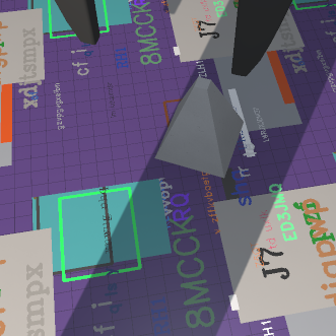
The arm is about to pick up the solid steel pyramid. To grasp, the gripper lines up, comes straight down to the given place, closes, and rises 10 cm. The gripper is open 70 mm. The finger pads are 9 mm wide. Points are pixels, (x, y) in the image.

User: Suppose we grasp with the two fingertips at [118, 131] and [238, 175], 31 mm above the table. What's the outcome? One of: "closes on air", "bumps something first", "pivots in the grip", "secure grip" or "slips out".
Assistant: closes on air
